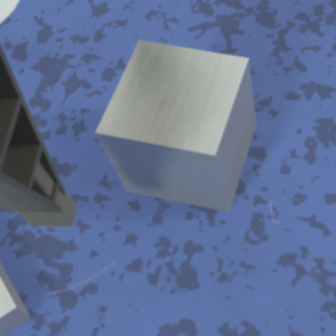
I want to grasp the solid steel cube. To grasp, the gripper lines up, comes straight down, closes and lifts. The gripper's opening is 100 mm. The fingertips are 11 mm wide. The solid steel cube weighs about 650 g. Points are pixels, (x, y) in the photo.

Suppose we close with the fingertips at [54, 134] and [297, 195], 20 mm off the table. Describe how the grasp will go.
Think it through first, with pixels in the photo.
Way in: clear.
The fingers overlap it by 24 mm from their tips.
Width at the pads: 43 mm
Once gripped, the pads press on it head-on.
Weight: about 650 g
Center of mass: [185, 127], 18 mm horizontally from the middle of where it's gripped
The pads can hold that.
Answer: It's held firmly, and lifts cleanly.
